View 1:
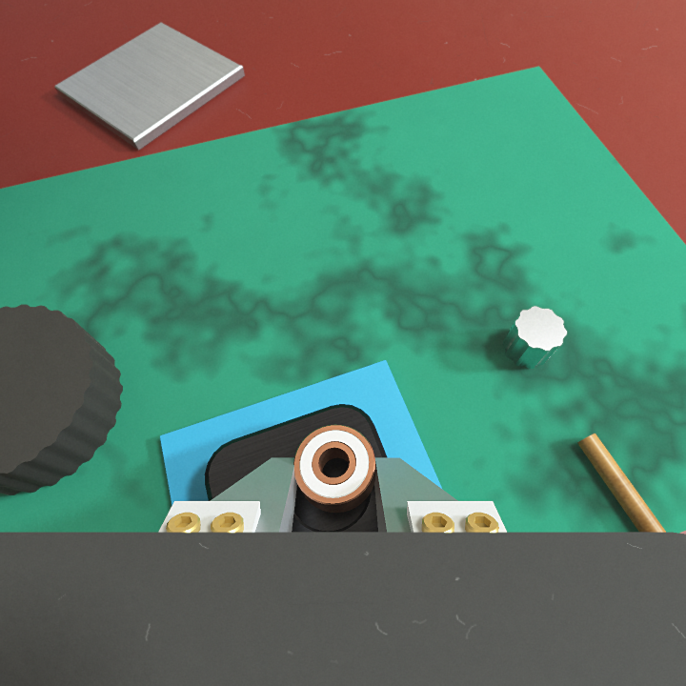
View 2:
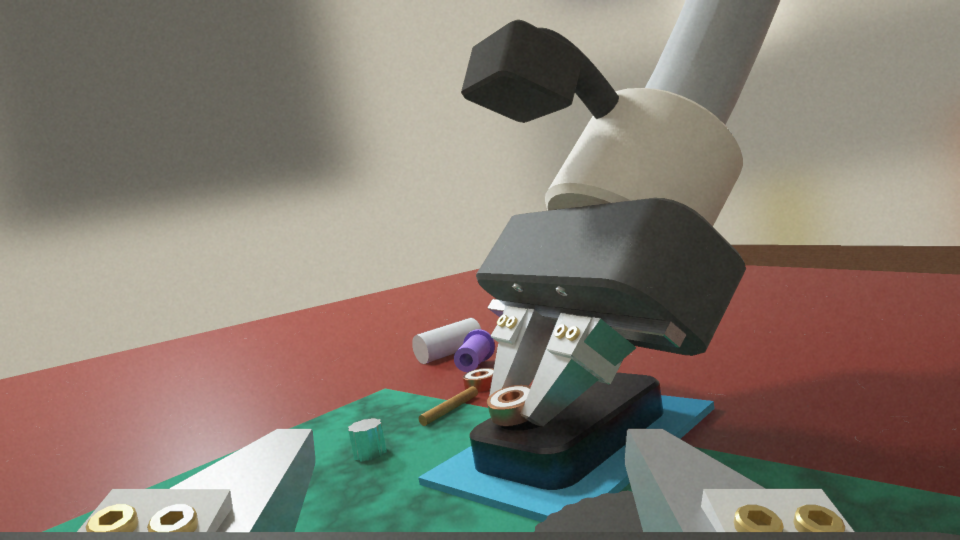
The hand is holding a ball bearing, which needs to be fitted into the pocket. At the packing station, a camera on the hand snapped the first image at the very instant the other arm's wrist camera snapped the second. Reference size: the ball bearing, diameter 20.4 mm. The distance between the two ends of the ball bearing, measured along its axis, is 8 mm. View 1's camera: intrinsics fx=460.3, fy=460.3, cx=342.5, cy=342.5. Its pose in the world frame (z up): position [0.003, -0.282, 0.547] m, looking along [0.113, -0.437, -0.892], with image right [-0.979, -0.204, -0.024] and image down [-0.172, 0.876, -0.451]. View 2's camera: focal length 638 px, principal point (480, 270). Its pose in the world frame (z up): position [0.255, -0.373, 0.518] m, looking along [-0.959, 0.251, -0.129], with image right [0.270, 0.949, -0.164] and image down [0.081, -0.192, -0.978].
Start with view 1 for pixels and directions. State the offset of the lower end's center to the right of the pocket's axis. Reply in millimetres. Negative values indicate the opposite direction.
2.4
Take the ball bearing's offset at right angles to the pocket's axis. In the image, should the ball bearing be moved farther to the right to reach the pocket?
No
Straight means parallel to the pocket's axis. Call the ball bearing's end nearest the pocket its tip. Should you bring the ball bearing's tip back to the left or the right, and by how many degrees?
The left, 4°
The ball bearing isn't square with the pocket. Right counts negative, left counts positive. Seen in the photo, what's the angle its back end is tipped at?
4°
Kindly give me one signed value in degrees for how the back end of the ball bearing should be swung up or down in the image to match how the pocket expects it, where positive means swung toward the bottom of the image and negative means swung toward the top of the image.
+7°
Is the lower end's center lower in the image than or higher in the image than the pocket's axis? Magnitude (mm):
Higher, 3.2 mm
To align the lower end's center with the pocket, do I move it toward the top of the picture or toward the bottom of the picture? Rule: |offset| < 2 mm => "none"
Down
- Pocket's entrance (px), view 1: (328, 487)
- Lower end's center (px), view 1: (336, 472)
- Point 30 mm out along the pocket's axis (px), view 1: (320, 462)
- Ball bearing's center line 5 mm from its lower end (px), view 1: (335, 465)
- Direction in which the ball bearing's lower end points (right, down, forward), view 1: [0.09, 0.55, 0.83]
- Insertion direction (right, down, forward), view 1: [0.02, 0.45, 0.89]
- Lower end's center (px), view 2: (515, 412)
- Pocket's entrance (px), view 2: (525, 419)
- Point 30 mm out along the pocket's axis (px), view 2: (514, 349)
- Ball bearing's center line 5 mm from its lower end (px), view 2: (512, 401)
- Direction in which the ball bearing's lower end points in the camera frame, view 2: [0.24, 0.94, 0.24]
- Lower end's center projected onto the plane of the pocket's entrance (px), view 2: (516, 420)
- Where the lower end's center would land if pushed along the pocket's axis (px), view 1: (337, 474)
